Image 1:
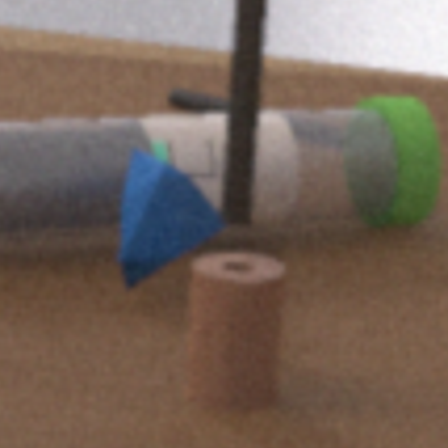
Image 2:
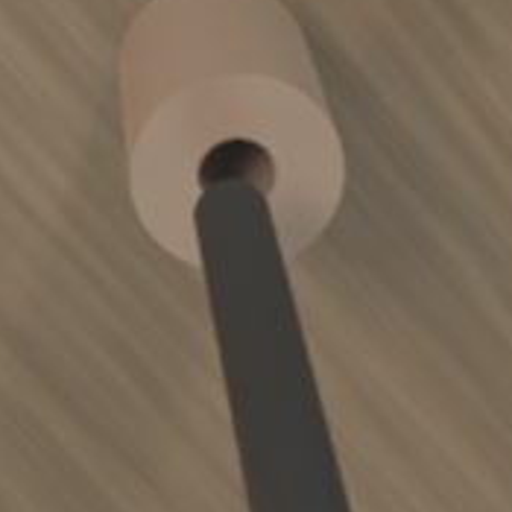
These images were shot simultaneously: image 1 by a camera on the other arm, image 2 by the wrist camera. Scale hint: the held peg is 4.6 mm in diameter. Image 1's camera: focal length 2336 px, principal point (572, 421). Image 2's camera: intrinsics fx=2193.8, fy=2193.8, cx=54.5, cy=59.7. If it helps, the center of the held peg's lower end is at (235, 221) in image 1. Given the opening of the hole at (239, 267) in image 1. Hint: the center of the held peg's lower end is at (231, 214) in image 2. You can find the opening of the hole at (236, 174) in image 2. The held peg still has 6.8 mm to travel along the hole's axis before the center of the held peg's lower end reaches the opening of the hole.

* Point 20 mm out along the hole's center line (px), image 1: (245, 130)
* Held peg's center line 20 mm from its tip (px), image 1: (245, 83)
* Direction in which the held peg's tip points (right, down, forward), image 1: [-0.12, 0.94, 0.33]
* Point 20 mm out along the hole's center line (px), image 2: (268, 318)
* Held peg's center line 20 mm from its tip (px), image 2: (269, 381)
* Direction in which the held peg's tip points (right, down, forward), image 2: [-0.02, -0.36, 0.93]
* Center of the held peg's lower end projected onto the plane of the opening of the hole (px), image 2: (222, 170)
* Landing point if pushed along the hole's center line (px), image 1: (233, 267)
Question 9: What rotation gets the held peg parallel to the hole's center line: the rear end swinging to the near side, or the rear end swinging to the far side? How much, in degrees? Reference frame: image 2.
1° to the near side
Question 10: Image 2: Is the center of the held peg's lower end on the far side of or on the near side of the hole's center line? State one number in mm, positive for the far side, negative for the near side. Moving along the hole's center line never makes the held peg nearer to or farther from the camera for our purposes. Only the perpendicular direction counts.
0
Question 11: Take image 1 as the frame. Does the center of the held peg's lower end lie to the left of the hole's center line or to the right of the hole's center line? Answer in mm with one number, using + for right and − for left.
-1
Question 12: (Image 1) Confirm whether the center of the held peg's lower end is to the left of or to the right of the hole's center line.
Left
